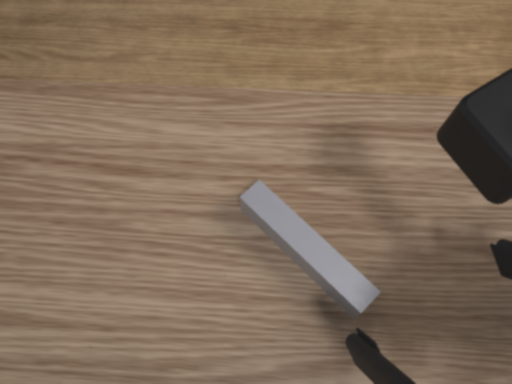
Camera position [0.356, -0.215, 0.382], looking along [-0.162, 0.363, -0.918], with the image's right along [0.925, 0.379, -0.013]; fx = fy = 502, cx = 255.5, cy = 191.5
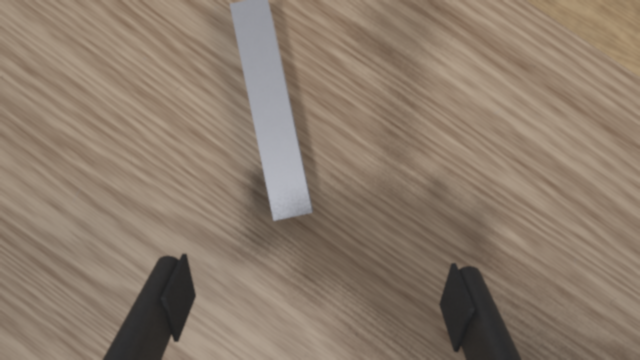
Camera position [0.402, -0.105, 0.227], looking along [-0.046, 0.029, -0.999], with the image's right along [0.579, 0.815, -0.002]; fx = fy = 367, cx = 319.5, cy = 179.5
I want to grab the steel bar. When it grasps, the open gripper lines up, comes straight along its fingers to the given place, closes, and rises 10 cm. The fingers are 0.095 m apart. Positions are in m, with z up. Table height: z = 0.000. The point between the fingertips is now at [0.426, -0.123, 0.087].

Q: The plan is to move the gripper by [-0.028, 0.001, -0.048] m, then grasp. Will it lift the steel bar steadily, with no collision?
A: No

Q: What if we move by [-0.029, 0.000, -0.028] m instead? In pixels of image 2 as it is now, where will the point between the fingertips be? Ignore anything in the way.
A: [282, 214]

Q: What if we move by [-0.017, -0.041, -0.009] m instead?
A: [209, 299]

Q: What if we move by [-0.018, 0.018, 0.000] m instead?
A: [330, 212]

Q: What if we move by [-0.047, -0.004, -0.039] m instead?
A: [256, 188]
